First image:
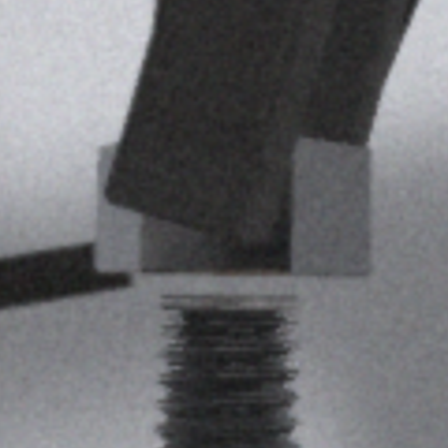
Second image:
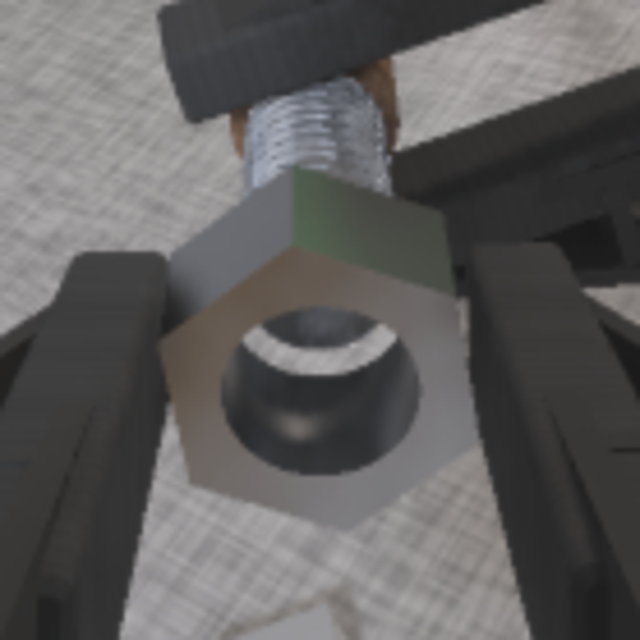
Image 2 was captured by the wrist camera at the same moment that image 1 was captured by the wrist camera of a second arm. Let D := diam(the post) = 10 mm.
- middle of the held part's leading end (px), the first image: (230, 275)
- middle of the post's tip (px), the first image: (230, 294)
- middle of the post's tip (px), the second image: (318, 285)
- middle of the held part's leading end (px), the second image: (318, 298)
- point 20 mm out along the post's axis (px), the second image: (323, 534)
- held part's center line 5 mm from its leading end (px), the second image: (319, 351)
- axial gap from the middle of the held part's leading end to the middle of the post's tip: 1 mm
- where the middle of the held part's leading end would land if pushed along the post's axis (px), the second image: (318, 285)
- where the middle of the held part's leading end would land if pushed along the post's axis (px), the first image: (230, 294)
